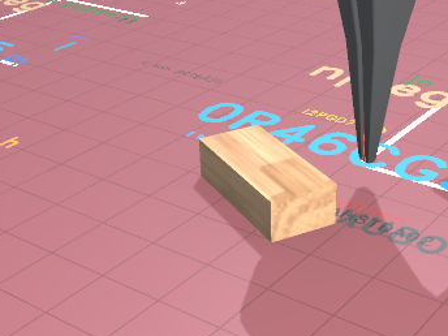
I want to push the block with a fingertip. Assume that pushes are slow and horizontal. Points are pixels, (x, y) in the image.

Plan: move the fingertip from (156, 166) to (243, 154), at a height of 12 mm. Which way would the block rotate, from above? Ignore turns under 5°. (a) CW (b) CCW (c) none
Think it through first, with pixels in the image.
In the image, it goes mostly right.
The center of mass is at (264, 179).
The push's line passes above the center of mass.
Pushing right, above the center of mass, turns it clockwise.
Answer: a
